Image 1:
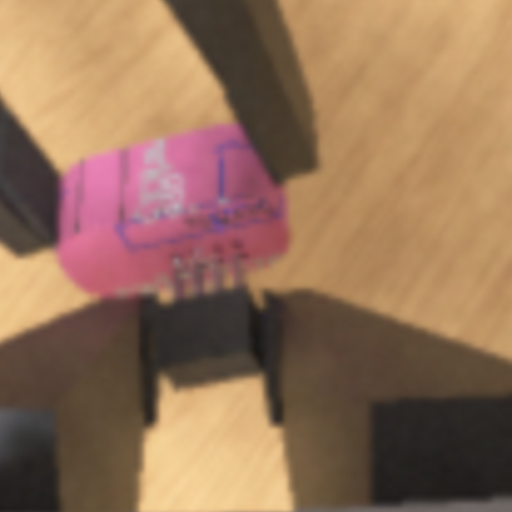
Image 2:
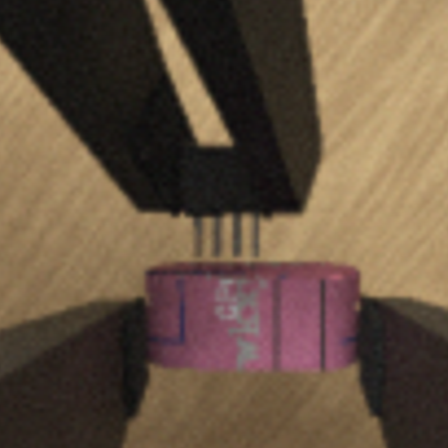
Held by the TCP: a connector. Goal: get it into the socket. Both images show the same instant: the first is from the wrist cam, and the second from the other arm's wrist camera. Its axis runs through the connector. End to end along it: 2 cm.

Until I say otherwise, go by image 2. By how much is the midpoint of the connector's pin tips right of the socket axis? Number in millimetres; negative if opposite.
0.2
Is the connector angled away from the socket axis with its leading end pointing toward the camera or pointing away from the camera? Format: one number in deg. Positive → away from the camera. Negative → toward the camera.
0
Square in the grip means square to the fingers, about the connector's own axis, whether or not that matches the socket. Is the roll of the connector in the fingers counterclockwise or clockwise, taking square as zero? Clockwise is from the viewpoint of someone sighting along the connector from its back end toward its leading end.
counterclockwise
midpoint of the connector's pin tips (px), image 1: x=208, y=267
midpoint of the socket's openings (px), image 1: x=209, y=257
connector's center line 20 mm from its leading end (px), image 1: x=211, y=371
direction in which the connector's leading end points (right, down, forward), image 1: [-0.01, -0.82, 0.57]
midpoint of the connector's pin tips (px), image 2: x=227, y=255
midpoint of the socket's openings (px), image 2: x=226, y=266
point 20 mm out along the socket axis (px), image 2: x=225, y=157
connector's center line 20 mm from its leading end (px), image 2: x=226, y=146
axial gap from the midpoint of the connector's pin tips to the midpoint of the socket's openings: 2.1 mm
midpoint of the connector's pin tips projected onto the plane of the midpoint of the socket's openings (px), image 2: x=227, y=266
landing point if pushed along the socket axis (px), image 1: x=208, y=257
